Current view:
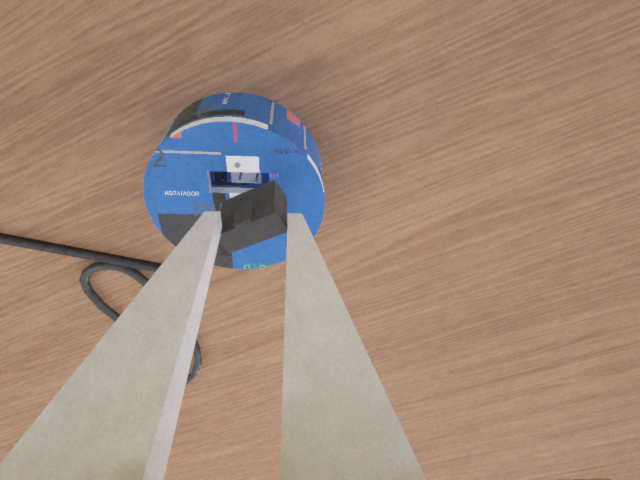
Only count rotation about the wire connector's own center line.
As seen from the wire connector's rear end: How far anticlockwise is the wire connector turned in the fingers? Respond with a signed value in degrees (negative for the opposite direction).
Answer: +28

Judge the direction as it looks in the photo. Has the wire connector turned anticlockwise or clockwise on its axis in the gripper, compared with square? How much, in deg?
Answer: Anticlockwise, 28°

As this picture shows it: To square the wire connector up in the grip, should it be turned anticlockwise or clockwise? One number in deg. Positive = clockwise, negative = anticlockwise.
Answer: +28

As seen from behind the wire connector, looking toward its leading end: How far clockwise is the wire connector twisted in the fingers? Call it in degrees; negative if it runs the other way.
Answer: -28
